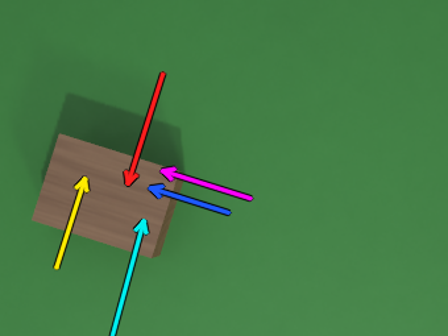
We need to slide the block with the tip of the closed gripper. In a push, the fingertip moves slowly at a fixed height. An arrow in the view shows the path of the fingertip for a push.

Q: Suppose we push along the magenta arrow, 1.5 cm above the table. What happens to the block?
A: It slides, and turns counterclockwise by about 15° (seen from above).
